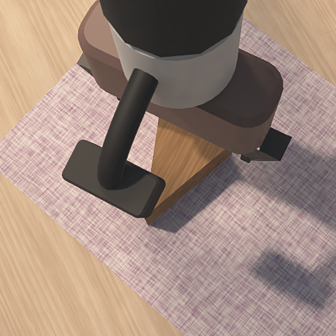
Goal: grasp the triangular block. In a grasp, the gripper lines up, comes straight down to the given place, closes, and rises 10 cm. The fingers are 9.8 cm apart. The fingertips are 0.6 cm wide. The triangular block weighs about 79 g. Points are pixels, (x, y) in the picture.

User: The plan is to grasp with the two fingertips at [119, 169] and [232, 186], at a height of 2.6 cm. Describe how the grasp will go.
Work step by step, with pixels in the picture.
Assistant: Way in: clear.
The fingers overlap it by 1.5 cm from their tips.
Width at the pads: 3.7 cm
Once gripped, the pads press on it about 20° from head-on.
Weight: about 79 g
Center of mass: [180, 159], 1.8 cm horizontally from the middle of where it's gripped
The pads can hold that.
Answer: It's held firmly, and lifts cleanly.
